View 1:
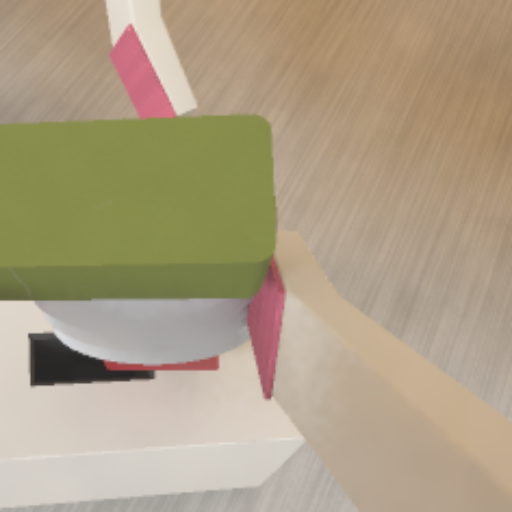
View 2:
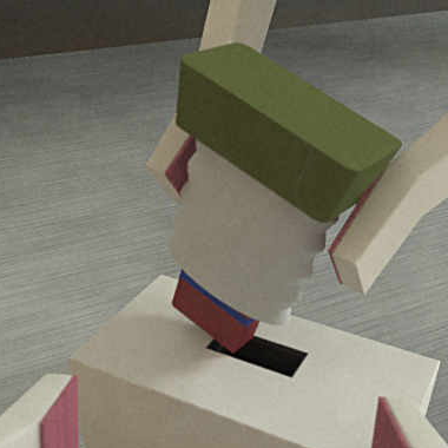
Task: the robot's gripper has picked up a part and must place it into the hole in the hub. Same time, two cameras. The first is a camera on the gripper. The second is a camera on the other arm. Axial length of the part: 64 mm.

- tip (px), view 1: (164,350)
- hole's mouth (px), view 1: (91,356)
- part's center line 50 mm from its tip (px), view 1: (124,235)
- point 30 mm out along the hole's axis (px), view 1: (109,288)
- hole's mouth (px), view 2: (256,350)
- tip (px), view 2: (211,323)
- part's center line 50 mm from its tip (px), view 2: (271,160)
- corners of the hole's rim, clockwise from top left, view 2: (226,328), (303,354), (290,374), (210,347)
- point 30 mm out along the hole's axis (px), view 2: (261,250)
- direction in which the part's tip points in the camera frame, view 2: [-0.29, 0.67, 0.68]
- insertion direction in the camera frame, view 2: [-0.03, 0.78, 0.63]
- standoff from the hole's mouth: 3.3 mm
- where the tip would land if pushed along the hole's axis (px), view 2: (211,332)
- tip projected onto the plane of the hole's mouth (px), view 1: (161,357)

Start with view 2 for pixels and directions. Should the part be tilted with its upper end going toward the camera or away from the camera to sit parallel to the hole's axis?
away

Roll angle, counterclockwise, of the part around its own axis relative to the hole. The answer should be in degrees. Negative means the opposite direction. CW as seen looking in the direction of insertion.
-9

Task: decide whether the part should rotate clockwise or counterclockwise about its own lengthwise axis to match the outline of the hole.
counterclockwise

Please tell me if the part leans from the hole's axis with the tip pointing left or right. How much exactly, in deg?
left, 15°

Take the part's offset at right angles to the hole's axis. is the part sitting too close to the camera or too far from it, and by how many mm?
too far from the camera, 7.1 mm

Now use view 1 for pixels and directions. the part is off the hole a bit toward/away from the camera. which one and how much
away, 4.8 mm

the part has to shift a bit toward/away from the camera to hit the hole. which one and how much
toward, 4.8 mm
